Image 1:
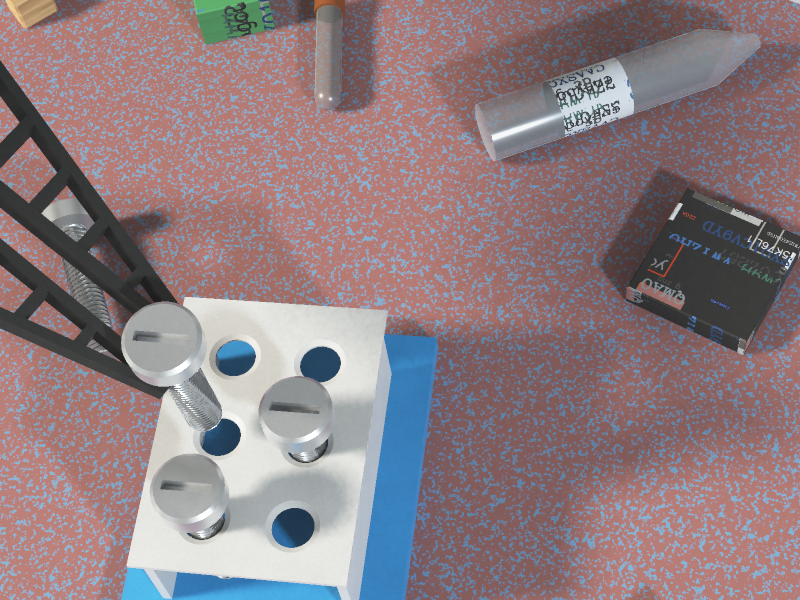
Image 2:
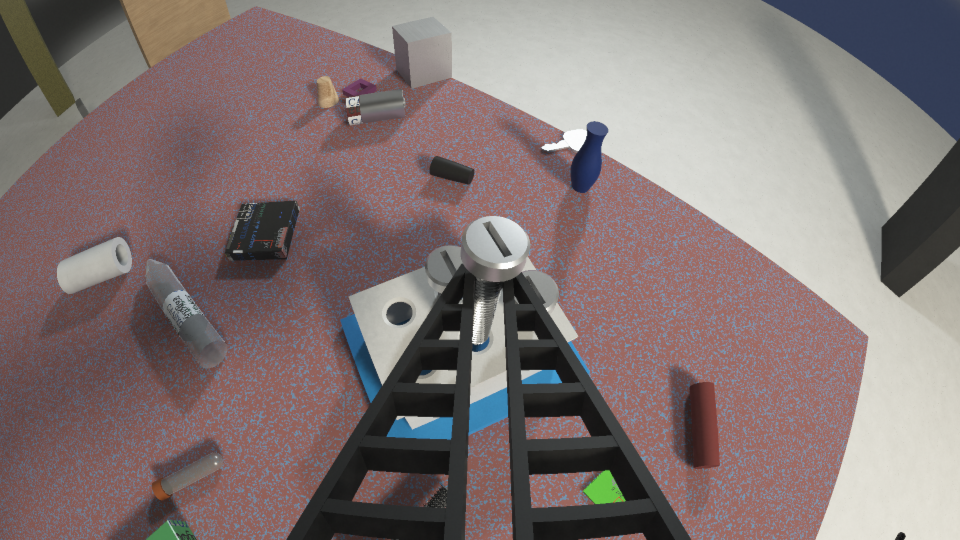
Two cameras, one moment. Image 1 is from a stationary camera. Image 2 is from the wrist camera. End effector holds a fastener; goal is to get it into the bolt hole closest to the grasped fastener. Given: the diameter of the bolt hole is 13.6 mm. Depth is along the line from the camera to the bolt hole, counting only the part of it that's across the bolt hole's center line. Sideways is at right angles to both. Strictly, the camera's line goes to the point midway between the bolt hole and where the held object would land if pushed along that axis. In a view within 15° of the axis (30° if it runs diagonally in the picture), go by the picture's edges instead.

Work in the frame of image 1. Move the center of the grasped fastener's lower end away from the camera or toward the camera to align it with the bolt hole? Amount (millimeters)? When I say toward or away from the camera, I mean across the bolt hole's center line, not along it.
toward, 2.5 mm
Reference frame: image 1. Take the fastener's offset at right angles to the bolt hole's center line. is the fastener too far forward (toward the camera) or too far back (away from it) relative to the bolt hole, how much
too far back, 2.5 mm
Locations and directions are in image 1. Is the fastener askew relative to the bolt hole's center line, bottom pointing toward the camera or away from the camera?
away
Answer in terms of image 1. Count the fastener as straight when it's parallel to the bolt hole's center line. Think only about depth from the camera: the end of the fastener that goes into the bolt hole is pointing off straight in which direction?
Away from the camera
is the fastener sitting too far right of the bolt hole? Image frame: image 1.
no
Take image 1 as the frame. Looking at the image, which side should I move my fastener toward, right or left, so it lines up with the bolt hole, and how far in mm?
Right, 1.6 mm
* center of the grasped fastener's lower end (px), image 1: (204, 414)
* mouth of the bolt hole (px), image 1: (219, 435)
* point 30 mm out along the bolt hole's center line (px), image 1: (200, 394)
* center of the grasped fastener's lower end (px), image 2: (476, 333)
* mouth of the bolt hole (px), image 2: (475, 338)
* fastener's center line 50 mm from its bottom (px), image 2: (490, 266)
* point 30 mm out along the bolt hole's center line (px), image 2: (476, 309)
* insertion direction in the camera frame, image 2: [-0.05, 0.53, 0.85]
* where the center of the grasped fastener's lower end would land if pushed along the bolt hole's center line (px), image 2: (475, 343)
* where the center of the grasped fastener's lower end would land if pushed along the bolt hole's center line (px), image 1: (212, 431)
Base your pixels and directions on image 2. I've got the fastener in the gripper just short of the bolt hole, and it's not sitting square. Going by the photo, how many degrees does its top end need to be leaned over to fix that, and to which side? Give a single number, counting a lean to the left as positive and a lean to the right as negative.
5°
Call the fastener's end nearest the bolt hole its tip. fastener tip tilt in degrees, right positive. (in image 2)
-5
